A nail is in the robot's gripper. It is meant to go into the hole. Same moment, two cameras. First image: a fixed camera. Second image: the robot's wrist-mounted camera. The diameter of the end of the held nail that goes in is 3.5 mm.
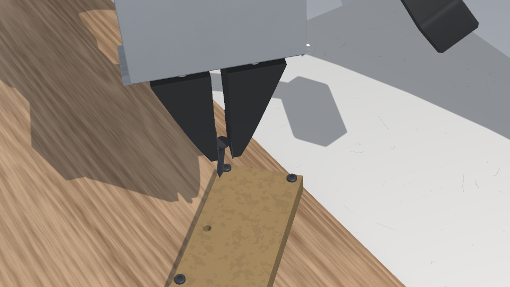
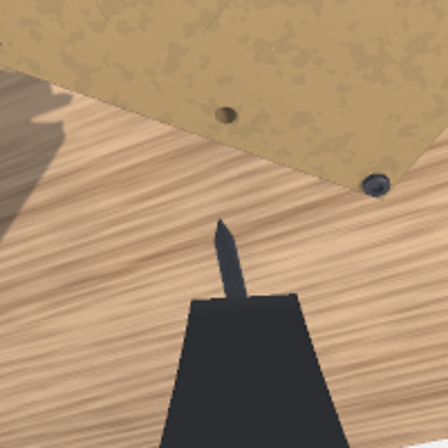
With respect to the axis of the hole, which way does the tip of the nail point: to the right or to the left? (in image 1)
Left
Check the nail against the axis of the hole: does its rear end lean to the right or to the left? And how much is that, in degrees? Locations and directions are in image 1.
Right, 6°
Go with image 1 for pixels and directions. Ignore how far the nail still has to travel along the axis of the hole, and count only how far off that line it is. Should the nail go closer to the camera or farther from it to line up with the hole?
Closer
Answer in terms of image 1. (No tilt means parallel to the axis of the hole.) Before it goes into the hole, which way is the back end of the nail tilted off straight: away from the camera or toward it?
The back end is tilted 9° toward the camera.
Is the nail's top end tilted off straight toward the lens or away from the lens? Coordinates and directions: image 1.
Toward the lens, 9 degrees.
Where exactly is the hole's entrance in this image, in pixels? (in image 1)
(206, 227)
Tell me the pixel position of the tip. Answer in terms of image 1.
(219, 177)
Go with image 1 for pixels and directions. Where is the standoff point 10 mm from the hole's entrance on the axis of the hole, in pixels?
(205, 216)
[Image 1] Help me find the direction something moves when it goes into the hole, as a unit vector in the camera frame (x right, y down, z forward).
[0.06, 0.73, 0.68]
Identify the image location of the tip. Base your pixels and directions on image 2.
(219, 219)
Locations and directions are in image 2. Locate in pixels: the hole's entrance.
(225, 117)
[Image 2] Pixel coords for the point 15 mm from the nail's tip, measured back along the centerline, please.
(233, 282)
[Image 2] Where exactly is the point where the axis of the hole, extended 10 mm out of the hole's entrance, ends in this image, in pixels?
(225, 150)
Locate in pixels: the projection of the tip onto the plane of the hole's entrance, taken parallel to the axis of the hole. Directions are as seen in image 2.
(221, 74)
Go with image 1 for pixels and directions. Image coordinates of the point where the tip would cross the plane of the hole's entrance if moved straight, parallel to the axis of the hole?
(225, 223)
